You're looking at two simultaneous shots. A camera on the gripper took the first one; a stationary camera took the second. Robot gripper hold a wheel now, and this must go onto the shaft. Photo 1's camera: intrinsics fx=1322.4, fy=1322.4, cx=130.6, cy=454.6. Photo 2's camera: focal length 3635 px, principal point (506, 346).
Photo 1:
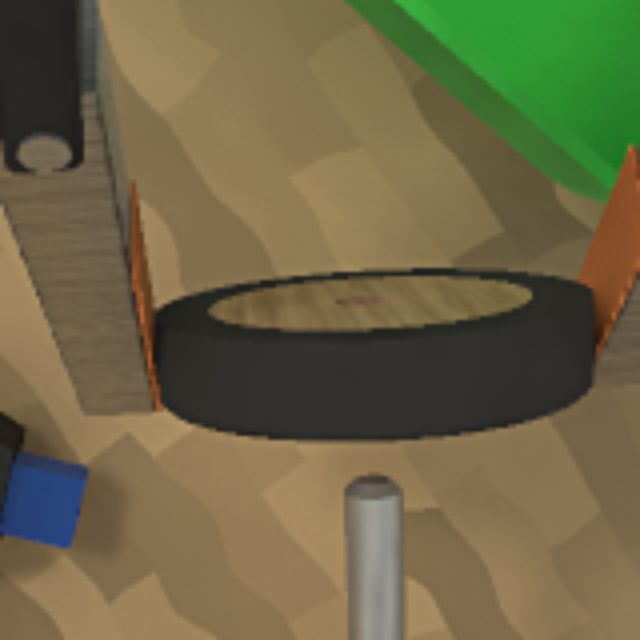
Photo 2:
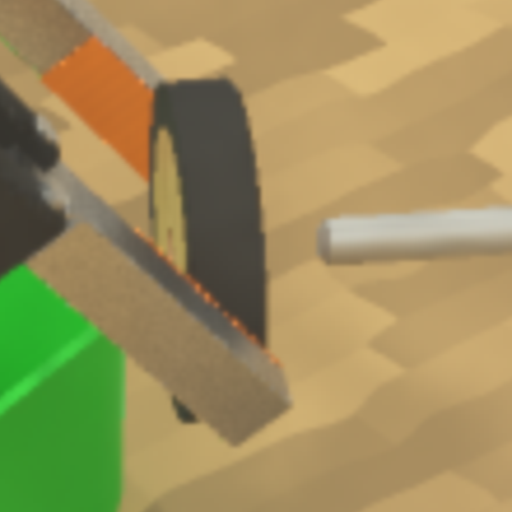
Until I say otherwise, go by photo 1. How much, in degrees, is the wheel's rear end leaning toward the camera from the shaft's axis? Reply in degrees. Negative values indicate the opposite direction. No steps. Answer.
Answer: 0.0
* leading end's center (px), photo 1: (370, 388)
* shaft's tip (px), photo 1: (372, 479)
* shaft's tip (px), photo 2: (317, 243)
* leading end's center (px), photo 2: (242, 248)
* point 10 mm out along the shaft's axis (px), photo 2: (251, 247)
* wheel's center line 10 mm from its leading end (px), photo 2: (175, 252)
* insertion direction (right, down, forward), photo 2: [0.98, -0.07, 0.20]
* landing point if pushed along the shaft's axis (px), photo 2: (317, 243)
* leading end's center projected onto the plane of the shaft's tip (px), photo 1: (372, 479)
